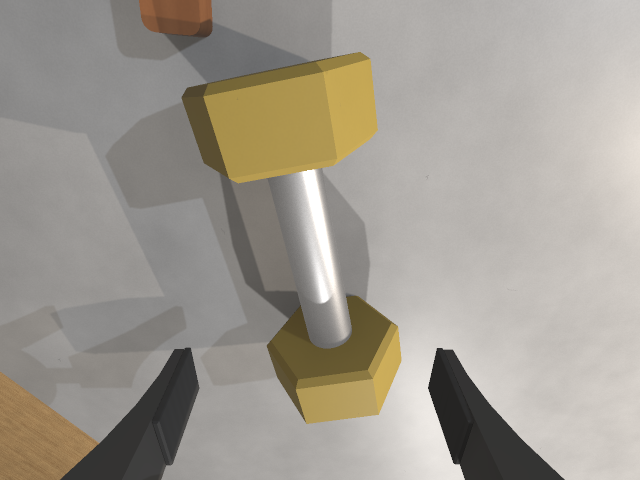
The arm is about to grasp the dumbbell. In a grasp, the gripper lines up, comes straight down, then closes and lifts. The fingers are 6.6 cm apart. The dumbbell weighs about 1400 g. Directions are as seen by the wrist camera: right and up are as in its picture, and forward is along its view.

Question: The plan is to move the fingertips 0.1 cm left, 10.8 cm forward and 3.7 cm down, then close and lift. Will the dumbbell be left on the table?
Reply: Yes

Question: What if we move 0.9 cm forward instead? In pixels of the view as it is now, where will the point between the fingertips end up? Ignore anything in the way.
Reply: [314, 357]

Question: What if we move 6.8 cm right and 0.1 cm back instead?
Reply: [559, 368]

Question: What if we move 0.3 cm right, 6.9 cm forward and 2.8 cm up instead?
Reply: [323, 255]

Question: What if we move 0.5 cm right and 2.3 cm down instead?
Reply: [331, 449]

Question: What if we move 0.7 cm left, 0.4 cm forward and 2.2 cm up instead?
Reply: [292, 285]

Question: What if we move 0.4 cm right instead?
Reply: [330, 367]
